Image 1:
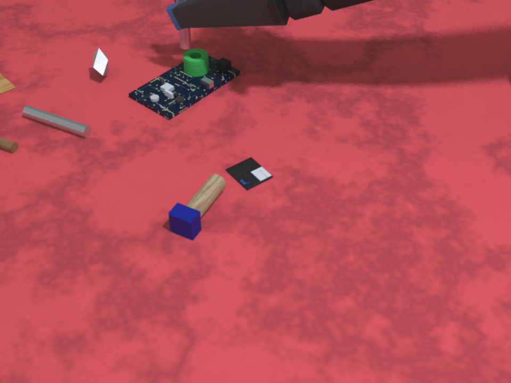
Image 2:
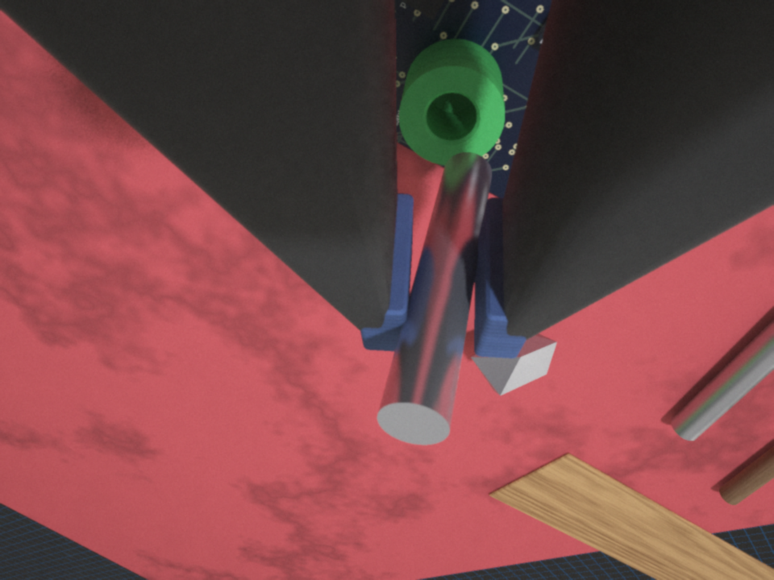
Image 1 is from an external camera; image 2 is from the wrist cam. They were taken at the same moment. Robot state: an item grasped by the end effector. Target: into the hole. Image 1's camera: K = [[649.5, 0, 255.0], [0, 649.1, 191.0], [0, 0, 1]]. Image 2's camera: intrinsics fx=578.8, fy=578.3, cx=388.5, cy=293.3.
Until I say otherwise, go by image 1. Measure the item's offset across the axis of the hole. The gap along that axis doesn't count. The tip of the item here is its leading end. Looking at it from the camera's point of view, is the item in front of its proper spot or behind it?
front

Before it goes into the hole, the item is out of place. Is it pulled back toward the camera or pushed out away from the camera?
Pulled back

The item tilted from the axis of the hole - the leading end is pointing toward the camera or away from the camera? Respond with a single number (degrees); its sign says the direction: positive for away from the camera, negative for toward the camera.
-7

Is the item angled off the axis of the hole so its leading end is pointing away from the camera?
No

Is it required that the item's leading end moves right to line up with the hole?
Yes

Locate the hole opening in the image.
(195, 54)

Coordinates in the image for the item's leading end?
(185, 46)

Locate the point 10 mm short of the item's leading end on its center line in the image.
(184, 36)

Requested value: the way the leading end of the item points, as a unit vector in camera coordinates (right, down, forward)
[0.02, 0.79, 0.61]

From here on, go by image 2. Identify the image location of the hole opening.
(451, 118)

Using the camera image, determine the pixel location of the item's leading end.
(467, 173)

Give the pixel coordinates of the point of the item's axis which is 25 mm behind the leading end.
(450, 252)

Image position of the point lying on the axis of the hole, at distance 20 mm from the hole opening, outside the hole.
(448, 167)

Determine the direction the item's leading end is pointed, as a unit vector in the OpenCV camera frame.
[0.21, -0.70, 0.69]

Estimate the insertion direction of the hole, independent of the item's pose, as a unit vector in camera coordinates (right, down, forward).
[0.11, -0.67, 0.73]

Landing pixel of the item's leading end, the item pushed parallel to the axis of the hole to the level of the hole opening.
(468, 150)

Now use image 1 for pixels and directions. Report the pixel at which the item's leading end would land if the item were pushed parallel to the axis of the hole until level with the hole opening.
(186, 56)

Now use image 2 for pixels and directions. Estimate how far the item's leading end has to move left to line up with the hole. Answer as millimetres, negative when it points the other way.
3.8

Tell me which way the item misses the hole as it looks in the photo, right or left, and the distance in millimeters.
Right, 3.8 millimeters
